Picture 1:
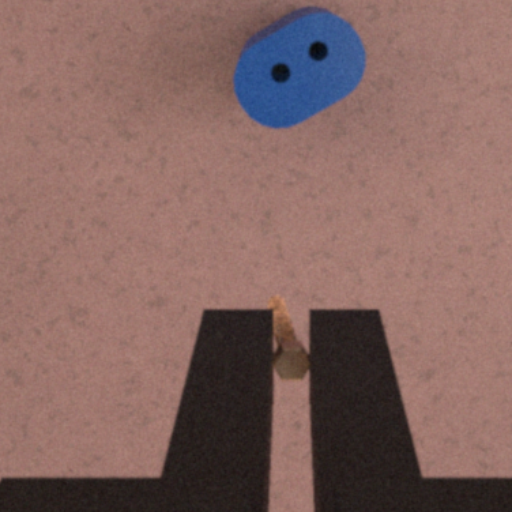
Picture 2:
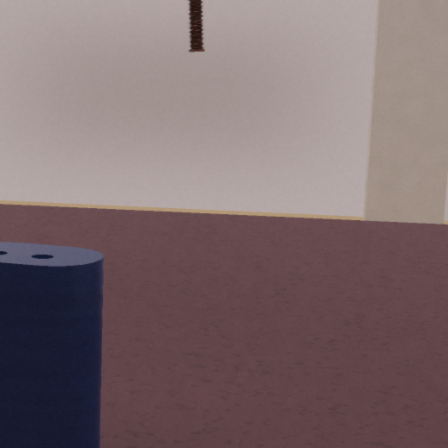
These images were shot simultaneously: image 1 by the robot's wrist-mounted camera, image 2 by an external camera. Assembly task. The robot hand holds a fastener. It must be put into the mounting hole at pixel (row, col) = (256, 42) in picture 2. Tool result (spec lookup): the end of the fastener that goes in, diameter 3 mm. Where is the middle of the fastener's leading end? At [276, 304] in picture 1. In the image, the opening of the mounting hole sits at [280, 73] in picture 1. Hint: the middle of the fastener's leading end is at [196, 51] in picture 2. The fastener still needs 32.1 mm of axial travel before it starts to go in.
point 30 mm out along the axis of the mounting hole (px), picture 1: [283, 92]
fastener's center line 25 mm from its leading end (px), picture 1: [291, 362]
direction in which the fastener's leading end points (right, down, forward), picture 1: [-0.10, -0.19, 0.98]
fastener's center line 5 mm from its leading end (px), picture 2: [196, 22]
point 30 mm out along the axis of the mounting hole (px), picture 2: [44, 69]
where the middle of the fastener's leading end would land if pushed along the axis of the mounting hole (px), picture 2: [190, 235]
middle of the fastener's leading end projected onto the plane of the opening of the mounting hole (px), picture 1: [274, 248]
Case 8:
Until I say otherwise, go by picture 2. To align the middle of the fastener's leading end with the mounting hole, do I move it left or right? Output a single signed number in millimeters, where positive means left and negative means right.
+25.0
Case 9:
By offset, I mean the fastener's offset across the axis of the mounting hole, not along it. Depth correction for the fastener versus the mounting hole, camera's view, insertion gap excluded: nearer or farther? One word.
nearer
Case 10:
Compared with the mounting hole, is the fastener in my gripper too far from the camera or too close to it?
It's too far from the camera.
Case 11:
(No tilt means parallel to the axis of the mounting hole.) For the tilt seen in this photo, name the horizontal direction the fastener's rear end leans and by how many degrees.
Left, 3°
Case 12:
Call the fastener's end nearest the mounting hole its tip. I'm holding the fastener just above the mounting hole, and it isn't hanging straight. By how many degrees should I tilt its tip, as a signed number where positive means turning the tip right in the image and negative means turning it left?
-3°
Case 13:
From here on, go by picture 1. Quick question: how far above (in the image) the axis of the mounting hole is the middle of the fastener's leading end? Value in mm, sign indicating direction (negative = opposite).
-33.7
